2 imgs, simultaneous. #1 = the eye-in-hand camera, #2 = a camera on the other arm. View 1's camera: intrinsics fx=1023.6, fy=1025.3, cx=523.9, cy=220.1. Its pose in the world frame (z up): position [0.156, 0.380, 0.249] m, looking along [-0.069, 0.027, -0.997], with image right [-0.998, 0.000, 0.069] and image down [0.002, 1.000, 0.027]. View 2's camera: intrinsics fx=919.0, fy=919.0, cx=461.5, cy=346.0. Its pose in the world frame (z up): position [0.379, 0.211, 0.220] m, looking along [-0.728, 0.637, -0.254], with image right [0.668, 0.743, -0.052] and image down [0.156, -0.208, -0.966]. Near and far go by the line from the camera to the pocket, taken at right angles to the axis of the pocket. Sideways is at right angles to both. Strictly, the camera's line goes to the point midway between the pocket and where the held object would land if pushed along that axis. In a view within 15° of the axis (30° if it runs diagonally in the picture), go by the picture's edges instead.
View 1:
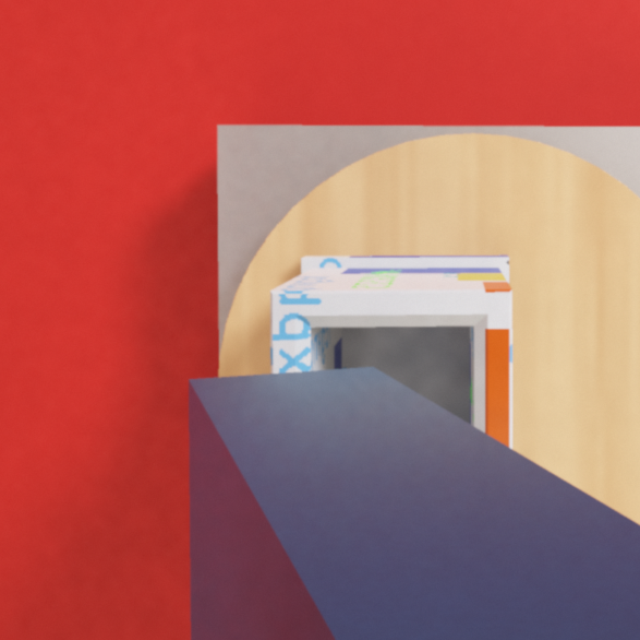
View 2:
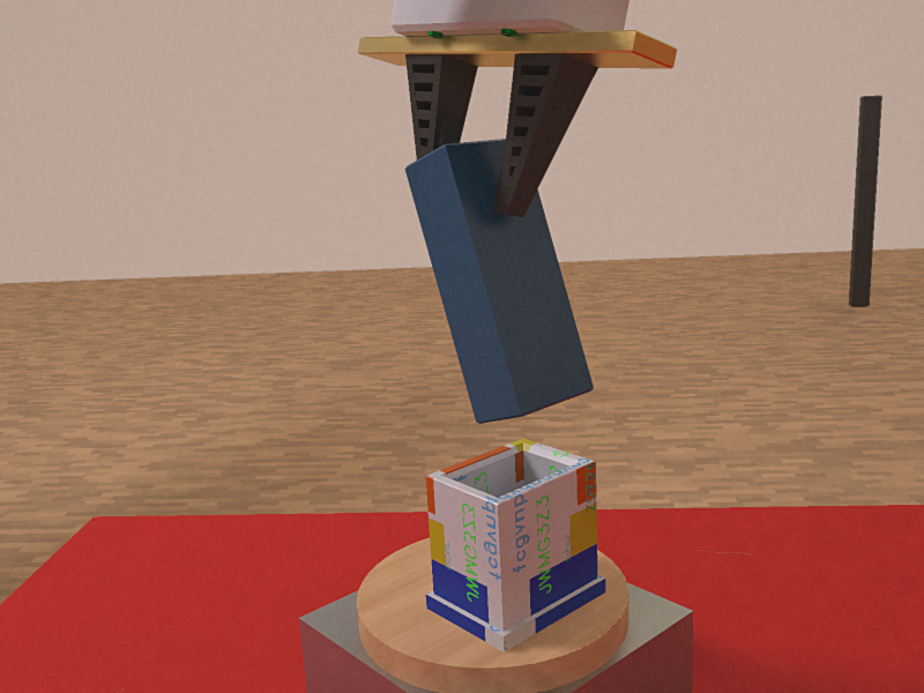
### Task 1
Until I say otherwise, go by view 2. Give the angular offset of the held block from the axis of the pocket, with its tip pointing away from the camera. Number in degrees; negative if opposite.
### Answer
-14

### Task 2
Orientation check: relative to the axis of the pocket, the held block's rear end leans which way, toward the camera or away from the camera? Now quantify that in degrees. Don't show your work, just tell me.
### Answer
away, 14 degrees

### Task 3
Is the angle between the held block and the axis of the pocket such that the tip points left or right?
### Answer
right

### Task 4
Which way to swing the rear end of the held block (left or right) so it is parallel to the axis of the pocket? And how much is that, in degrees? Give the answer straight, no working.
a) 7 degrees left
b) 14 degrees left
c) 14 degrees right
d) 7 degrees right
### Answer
c

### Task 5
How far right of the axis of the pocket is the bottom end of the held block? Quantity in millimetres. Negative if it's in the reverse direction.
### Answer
+9.1

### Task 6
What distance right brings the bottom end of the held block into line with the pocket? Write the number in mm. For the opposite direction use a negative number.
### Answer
-9.1

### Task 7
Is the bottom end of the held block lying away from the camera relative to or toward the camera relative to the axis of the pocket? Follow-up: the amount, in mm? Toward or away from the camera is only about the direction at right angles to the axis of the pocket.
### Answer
toward, 7.7 mm

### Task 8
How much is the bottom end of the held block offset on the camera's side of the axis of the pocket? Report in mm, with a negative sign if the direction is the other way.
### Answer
+7.7
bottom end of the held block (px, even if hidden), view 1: x=283, y=511
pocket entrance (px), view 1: x=392, y=451
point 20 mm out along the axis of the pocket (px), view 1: x=383, y=490
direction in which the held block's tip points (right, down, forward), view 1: [-0.39, -0.02, 0.92]
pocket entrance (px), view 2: x=511, y=468
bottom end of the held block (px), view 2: x=536, y=407
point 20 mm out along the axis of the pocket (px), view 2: x=509, y=413
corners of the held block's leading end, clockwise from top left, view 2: x=480, y=423, x=548, y=399, x=591, y=391, x=521, y=416
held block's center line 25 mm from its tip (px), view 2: x=515, y=334
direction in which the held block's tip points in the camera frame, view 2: [0.27, 0.96, 0.00]
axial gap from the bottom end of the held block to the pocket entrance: 24.5 mm
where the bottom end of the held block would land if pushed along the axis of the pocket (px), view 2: x=538, y=476
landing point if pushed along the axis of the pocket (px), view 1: x=311, y=460

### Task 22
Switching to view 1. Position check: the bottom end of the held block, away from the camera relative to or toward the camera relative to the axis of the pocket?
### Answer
away

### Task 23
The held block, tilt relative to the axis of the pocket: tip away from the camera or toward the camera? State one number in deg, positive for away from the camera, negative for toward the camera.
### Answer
+7

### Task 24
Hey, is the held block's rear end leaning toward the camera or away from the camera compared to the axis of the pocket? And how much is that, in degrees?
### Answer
toward, 7 degrees

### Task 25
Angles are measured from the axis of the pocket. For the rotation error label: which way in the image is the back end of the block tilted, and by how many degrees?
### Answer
Right, 18°

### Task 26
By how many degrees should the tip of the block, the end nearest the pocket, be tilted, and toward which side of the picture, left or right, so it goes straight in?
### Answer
18° to the right
